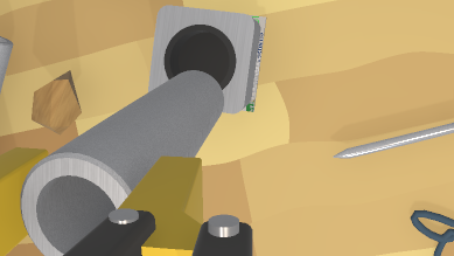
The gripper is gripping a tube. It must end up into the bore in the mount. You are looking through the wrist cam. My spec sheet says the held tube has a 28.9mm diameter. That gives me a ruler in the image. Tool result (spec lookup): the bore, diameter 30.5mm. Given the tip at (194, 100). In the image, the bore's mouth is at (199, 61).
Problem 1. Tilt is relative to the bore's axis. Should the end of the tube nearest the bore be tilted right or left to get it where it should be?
right
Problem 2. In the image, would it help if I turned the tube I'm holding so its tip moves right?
Yes
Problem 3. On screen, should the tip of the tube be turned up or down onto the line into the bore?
down
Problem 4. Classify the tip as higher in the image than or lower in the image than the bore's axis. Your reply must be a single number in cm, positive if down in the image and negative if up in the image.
1.84
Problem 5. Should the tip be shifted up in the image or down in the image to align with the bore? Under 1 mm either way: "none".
Up
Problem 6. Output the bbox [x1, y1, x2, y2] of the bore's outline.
[169, 30, 229, 91]
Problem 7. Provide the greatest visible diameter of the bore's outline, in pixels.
61
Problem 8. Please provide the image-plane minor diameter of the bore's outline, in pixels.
59
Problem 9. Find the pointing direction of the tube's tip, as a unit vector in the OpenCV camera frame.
[0.01, -0.19, 0.98]
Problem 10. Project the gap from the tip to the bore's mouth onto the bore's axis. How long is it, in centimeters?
Unclear when looking along the axis: roughly 0.80 to 3.30 cm. A look from the side would settle it.
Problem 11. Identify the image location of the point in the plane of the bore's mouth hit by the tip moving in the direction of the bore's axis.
(199, 98)
